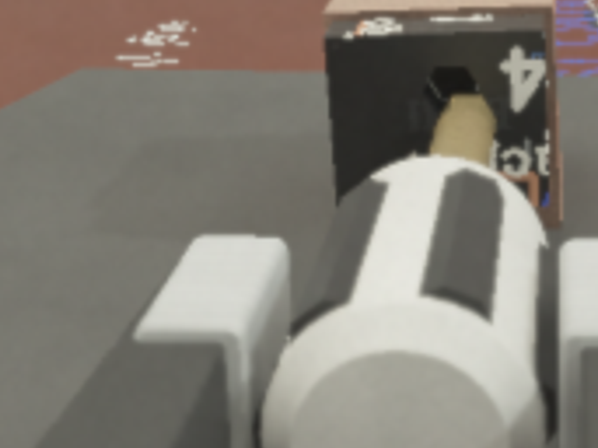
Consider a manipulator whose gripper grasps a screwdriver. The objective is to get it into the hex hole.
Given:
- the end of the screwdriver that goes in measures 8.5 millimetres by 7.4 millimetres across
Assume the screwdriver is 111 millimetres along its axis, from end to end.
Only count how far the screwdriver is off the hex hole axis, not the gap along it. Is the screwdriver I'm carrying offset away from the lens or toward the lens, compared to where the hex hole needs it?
It's offset away from the lens.
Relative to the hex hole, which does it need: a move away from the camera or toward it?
toward
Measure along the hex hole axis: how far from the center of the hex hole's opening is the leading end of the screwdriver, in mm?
Hard to tell from nearly end-on: roughly 0 to 8 mm. A side view would help.
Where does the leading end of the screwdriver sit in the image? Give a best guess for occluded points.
[467, 118]
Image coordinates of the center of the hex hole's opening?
[451, 91]
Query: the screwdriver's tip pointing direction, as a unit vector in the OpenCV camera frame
[0.03, -0.31, 0.95]
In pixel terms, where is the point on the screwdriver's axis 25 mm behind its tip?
[458, 166]
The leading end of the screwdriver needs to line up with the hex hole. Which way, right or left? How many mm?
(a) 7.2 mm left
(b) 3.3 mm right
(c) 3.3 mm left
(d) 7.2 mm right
c
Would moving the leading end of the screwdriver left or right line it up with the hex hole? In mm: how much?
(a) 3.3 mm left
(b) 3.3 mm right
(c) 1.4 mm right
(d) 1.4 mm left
a
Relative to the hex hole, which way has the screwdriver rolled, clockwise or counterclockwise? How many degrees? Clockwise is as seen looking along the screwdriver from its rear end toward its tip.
2° clockwise
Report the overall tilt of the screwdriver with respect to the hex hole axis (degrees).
0
